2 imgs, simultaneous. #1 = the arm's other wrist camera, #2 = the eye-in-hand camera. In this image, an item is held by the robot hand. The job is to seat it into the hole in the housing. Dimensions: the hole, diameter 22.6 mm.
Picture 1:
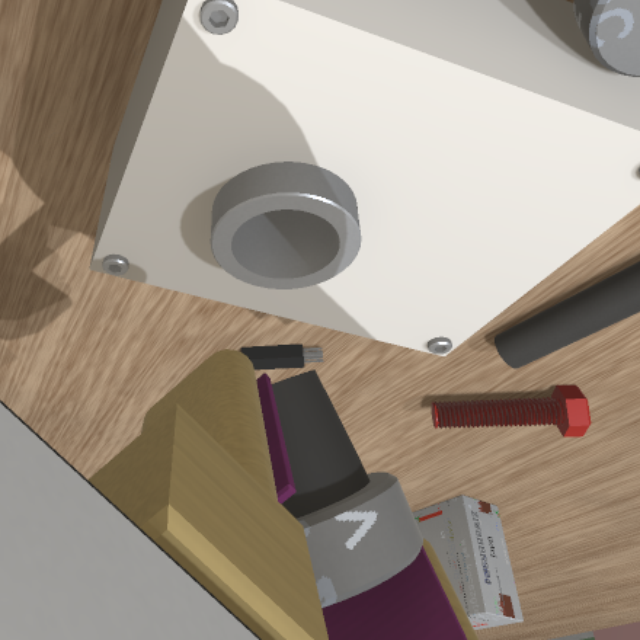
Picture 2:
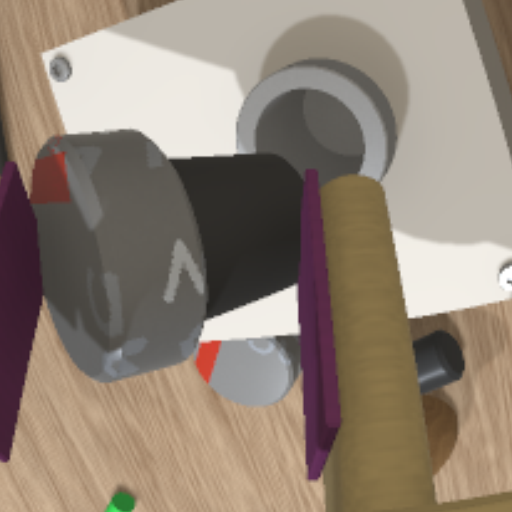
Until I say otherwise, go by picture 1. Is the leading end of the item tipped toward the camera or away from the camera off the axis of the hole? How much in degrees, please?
Toward, 26°

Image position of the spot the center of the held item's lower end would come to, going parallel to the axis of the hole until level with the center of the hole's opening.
(260, 231)

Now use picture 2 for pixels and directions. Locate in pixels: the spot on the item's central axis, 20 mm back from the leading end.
(144, 247)

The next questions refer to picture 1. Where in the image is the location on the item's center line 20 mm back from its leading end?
(307, 508)

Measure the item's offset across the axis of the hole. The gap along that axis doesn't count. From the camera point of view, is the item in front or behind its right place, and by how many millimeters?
In front, 5 mm

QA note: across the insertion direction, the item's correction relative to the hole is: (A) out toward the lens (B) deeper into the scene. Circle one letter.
B

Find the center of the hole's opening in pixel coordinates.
(285, 246)

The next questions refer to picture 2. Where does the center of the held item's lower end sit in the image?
(274, 220)

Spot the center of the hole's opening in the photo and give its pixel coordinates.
(308, 145)

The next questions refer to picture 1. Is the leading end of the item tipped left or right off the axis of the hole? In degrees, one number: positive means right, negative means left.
-21

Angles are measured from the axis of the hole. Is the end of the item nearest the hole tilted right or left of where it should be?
left

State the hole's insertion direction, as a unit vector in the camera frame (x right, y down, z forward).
[0.05, -0.77, 0.64]

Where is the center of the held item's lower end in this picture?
(261, 390)

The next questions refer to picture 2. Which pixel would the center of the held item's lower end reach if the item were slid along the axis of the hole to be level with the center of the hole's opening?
(343, 148)
